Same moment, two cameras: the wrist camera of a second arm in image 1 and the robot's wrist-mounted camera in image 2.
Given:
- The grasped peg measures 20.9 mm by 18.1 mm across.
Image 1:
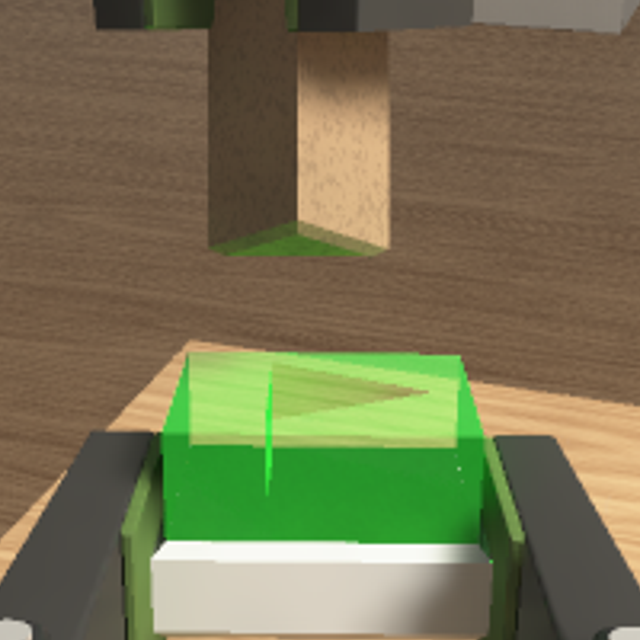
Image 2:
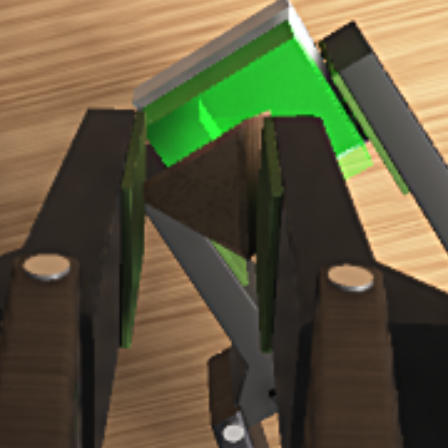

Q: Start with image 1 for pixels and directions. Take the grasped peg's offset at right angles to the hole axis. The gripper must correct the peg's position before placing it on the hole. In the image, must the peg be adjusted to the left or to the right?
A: To the right
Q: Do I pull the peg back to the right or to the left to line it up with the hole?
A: right
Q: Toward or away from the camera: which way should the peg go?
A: Toward the camera
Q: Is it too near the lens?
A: No
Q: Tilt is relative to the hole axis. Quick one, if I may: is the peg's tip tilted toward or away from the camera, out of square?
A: Toward
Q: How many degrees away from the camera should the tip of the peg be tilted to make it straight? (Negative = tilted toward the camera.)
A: 21°
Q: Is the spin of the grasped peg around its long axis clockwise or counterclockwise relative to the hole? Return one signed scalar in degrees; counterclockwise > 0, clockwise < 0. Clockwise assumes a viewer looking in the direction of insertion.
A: 31
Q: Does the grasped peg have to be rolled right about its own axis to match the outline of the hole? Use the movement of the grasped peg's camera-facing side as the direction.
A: No
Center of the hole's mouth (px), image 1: (324, 390)
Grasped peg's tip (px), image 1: (298, 249)
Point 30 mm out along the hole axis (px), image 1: (327, 116)
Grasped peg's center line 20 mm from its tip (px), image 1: (298, 68)
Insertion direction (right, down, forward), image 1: [-0.02, 0.91, 0.41]
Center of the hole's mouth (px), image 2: (258, 147)
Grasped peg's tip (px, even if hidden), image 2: (238, 170)
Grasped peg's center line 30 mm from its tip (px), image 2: (209, 189)
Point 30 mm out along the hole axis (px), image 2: (272, 216)
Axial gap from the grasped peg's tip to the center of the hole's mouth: 15.1 mm
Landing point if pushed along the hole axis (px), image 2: (233, 138)
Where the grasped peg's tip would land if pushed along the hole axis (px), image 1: (297, 379)
